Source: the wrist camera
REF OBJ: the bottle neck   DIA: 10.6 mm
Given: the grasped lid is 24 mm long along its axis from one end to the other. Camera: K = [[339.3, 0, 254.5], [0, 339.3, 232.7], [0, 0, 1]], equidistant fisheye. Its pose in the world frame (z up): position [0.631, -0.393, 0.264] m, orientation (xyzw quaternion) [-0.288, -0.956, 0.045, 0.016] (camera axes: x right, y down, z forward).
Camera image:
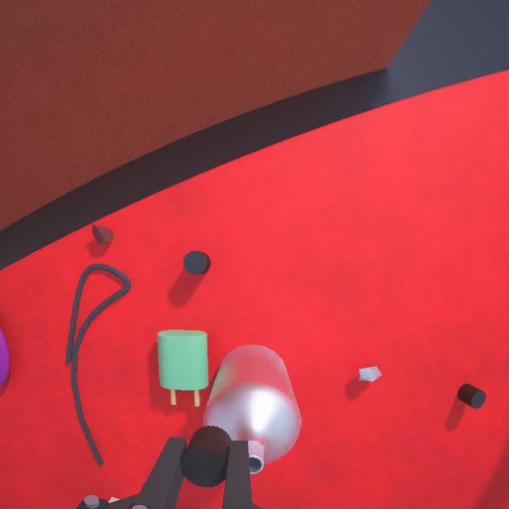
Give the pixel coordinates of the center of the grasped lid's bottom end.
(211, 443)
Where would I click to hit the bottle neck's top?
(251, 465)
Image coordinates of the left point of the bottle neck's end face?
(240, 464)
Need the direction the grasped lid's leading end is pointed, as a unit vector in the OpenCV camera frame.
[-0.01, 0.19, 0.98]
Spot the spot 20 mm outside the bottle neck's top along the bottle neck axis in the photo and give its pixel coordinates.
(251, 490)
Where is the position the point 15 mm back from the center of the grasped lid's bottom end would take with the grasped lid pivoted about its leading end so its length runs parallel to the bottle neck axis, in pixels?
(207, 461)
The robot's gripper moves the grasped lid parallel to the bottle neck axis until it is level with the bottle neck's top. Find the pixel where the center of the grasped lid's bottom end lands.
(212, 440)
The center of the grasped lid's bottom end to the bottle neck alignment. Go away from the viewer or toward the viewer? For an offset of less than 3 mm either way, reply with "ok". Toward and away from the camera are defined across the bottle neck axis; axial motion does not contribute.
Away
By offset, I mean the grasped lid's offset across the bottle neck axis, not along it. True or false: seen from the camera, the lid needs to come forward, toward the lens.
False
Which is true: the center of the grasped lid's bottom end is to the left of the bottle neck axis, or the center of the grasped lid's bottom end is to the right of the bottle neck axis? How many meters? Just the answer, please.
0.018 m left
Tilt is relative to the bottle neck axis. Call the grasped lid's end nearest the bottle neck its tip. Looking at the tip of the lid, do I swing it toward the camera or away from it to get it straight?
Toward
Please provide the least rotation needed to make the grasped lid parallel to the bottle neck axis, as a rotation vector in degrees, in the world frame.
[-5, 3, 0]
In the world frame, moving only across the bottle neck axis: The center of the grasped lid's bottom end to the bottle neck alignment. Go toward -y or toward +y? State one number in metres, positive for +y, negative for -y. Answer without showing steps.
0.020
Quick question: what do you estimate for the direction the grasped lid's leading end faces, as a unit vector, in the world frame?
[0.06, 0.08, -0.99]
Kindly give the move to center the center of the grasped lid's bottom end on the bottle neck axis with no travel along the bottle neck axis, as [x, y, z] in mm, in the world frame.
[-7.0, 20.4, 0.0]
